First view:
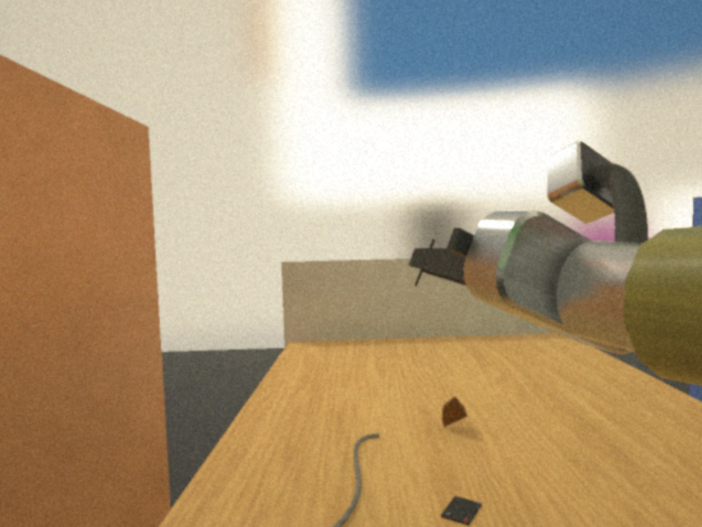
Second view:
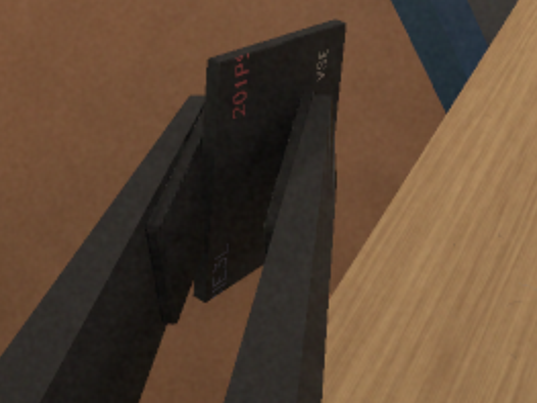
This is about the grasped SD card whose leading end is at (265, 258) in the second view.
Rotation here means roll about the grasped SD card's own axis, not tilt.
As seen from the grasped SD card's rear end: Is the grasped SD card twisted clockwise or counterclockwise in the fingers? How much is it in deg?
31° clockwise
